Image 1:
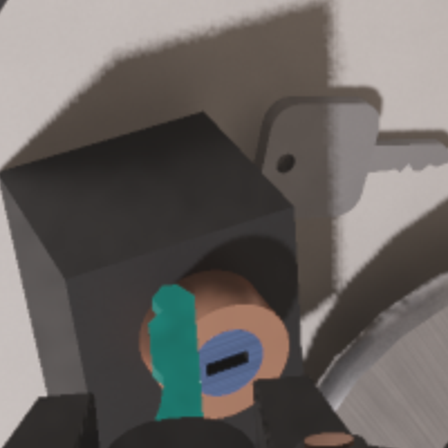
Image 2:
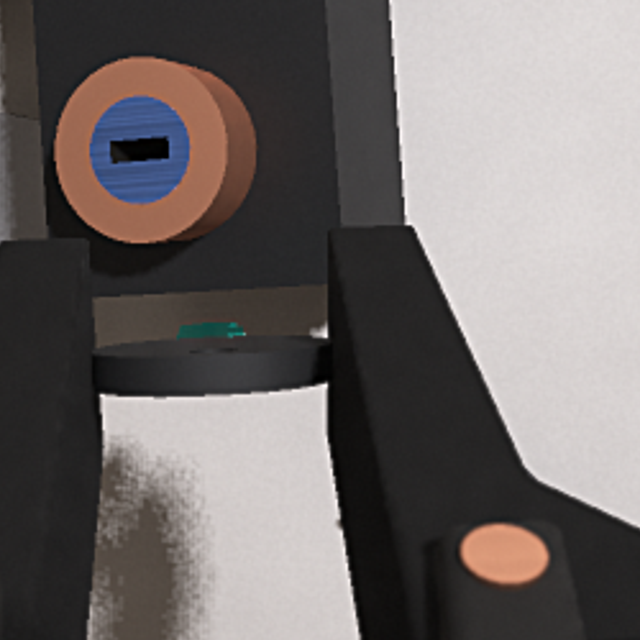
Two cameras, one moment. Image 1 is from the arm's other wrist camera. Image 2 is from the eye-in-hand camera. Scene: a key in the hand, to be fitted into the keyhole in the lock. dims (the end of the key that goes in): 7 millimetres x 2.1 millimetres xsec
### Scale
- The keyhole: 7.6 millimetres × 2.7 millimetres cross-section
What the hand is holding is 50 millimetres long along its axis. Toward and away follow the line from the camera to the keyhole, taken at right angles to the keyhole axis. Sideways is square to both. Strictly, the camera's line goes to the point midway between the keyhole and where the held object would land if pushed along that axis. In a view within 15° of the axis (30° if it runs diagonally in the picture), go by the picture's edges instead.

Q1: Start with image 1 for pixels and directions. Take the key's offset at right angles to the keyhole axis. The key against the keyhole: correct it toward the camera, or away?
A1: away
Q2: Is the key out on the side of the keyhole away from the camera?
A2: No
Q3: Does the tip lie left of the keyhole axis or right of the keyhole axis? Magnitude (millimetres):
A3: left, 0.4 mm
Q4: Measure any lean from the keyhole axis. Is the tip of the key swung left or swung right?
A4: It's swung right.
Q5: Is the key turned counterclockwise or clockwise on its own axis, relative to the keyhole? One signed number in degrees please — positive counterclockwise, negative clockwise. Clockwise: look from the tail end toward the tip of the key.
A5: -2
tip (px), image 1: (170, 291)
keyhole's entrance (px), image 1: (227, 363)
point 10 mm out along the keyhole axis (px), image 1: (253, 398)
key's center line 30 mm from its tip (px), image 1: (177, 427)
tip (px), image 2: (212, 332)
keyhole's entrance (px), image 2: (139, 150)
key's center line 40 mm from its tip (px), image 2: (213, 363)
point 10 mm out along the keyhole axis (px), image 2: (104, 147)
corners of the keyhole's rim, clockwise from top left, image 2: (109, 141), (168, 136), (169, 158), (111, 163)
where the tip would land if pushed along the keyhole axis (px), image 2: (228, 327)
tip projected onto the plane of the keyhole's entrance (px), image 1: (156, 271)
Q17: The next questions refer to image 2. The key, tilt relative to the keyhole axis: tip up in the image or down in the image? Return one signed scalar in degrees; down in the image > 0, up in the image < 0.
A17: 0
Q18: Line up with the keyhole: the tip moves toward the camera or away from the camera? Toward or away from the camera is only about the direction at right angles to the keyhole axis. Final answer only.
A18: away
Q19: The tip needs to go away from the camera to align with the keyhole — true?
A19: yes
